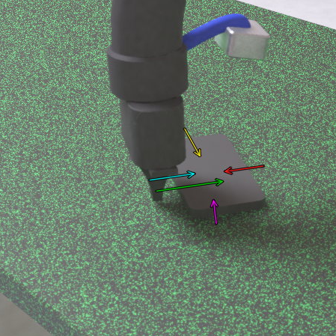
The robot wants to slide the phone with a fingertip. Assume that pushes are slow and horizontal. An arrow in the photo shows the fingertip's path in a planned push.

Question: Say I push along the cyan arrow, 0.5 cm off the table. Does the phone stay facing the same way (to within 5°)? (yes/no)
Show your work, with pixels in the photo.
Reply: The push goes from (149, 180) to (194, 173).
In the photo, it goes mostly right.
The center of mass is at (209, 172).
The push's line passes through the center of mass.
Pushing right, through the center of mass, slides it with almost no turn.
Answer: yes
